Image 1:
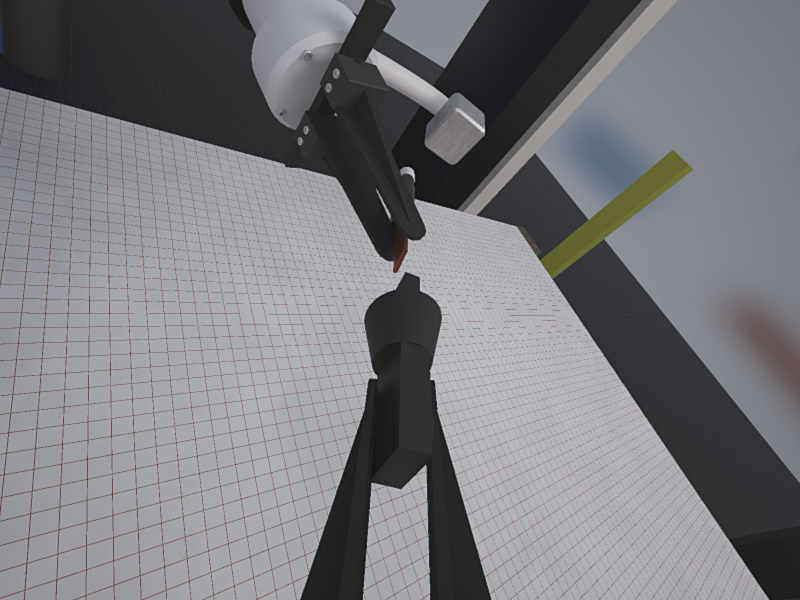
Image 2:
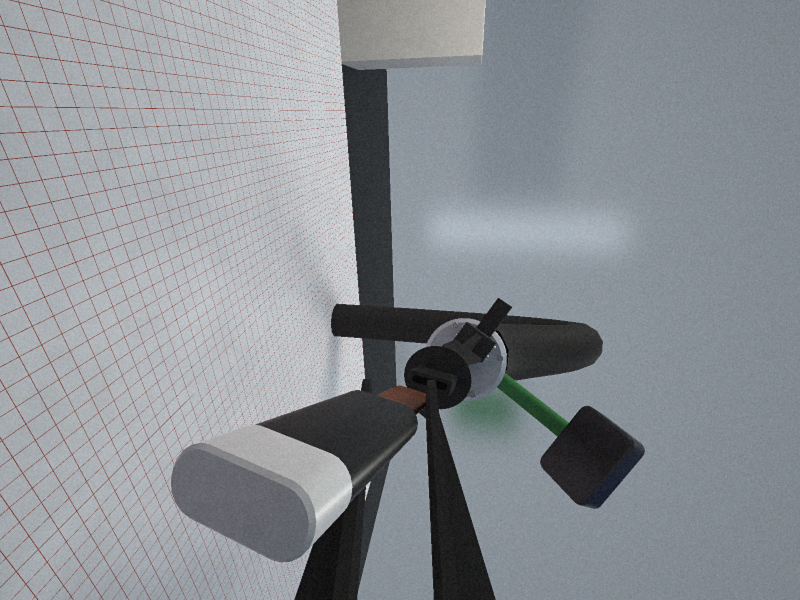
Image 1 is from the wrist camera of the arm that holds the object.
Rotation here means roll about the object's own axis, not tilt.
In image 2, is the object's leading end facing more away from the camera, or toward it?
Toward

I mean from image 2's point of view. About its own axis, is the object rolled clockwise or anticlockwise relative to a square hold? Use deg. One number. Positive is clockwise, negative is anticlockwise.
-23

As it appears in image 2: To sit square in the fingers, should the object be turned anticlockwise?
No
